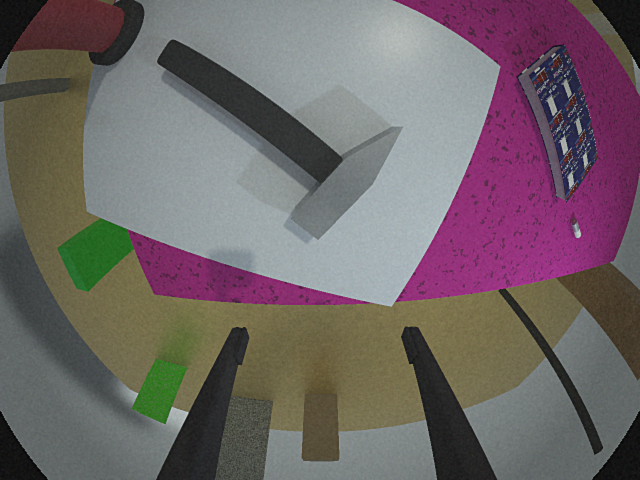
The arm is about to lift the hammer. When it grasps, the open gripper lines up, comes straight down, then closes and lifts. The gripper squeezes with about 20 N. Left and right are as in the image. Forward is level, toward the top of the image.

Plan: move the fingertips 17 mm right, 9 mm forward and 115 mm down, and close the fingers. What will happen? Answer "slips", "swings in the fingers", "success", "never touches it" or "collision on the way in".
slips
